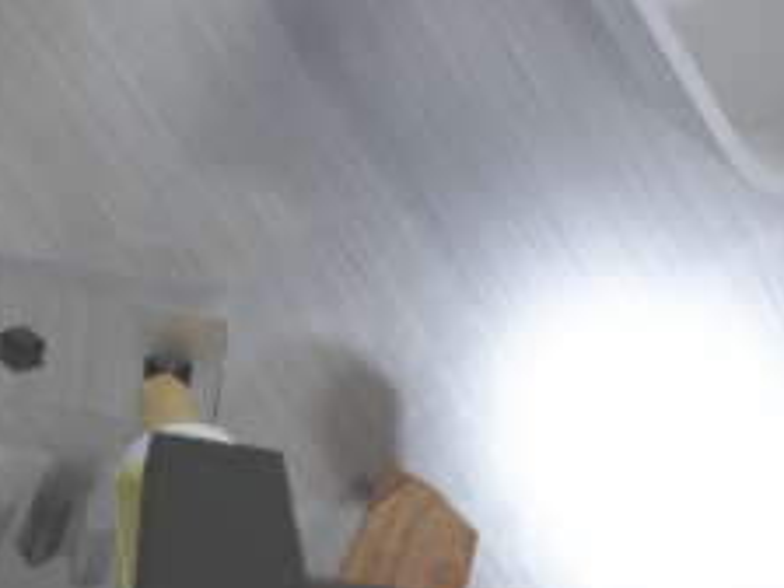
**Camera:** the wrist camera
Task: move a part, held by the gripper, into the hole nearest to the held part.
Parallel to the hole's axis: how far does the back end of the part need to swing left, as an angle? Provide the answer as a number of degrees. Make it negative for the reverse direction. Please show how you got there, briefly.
Leading end at (162, 395)
10 mm back along its center line: (167, 419)
If it were straight, that would be at (156, 421)
The difference has a component of 10.9 px right
At about 5.9 px/mm, that's 10.9 / 5.9 = 1.8 mm
Its back end leans asin(1.8 / 10) = 10° that way, so its leading end points left
Final answer: +10

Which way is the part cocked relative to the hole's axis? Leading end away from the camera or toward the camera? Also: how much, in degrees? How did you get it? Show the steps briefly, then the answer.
Leading end at (162, 395)
10 mm back along its center line: (167, 419)
If it were straight, that would be at (156, 421)
The difference has a component of 4.1 px toward the camera
At about 5.25 px/mm, that's 4.1 / 5.25 = 0.8 mm
Its back end leans asin(0.8 / 10) = 5° that way, so its leading end points away from the camera
Final answer: 5 degrees away
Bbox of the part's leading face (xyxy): [141, 375, 183, 415]
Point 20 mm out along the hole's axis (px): (155, 423)
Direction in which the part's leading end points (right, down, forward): [-0.12, -0.32, 0.94]
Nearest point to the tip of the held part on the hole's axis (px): (162, 394)
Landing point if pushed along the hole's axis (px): (167, 375)
